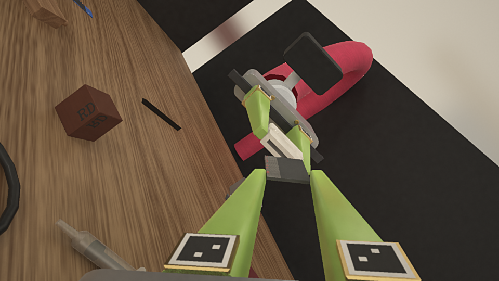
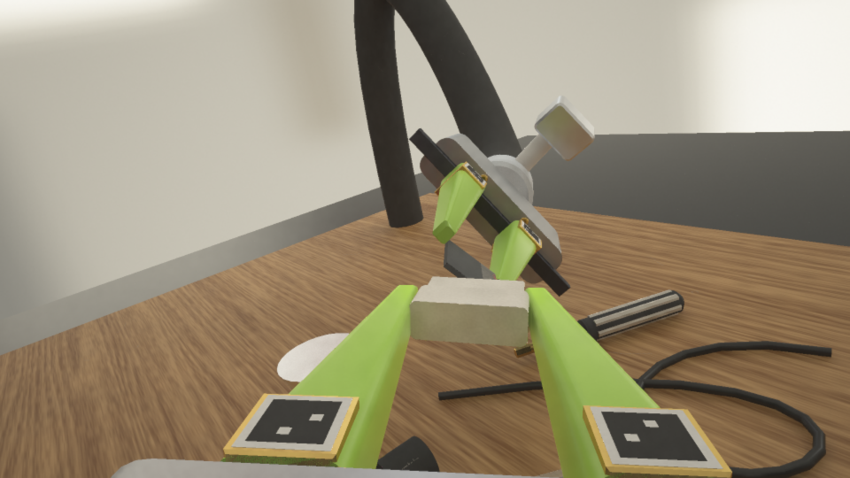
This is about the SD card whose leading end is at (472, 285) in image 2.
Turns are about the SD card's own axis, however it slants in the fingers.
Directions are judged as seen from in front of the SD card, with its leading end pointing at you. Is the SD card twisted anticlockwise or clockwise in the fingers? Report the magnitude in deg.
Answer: 8° anticlockwise
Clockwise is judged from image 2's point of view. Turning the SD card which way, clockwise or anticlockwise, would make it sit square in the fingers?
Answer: Clockwise
